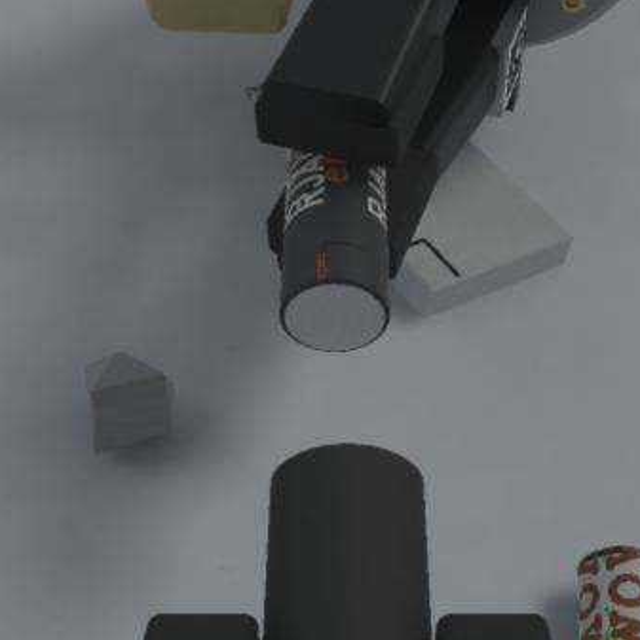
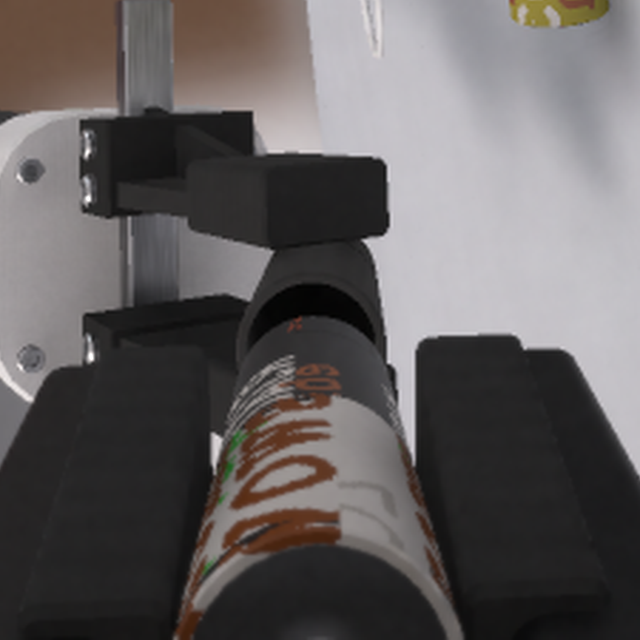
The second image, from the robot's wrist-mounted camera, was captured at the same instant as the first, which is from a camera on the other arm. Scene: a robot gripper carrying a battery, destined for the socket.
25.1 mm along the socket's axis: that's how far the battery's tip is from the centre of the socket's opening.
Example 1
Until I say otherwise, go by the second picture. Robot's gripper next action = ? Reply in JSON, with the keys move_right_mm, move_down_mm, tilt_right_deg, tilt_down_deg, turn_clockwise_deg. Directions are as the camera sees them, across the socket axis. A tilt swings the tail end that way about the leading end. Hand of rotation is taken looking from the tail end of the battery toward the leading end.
{"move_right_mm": -1.0, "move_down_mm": 1.6, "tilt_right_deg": -2, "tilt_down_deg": 0, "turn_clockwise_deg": 0}
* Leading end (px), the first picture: x=334, y=318
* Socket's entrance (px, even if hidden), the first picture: x=347, y=483
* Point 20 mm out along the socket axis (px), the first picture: x=347, y=344
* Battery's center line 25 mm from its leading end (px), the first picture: x=335, y=189
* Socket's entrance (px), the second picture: x=311, y=349
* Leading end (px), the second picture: x=313, y=395
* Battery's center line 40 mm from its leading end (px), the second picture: x=316, y=593
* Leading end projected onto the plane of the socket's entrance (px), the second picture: x=320, y=335
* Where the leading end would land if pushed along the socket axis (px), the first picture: x=333, y=488
